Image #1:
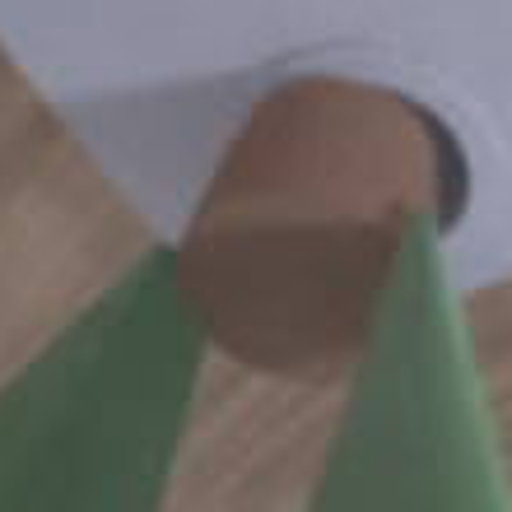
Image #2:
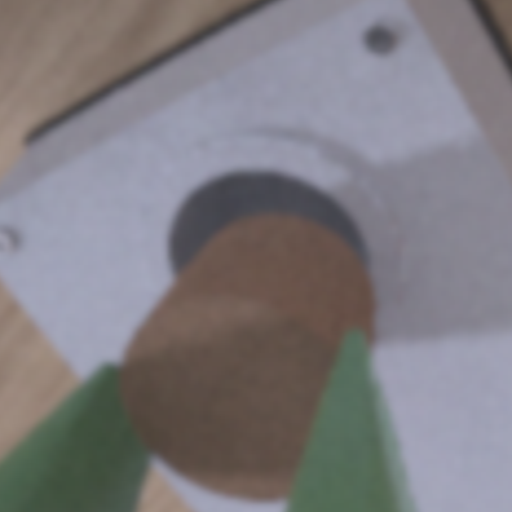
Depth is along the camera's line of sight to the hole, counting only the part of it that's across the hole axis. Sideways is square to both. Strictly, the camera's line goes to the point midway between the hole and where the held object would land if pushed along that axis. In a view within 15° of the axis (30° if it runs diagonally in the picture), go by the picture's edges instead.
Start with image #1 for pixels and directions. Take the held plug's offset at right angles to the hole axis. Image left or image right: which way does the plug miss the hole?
Image left
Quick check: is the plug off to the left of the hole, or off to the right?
It's off to the left.
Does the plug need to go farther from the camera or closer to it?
Farther from the camera, by 3.3 mm.
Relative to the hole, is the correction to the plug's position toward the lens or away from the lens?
Away from the lens
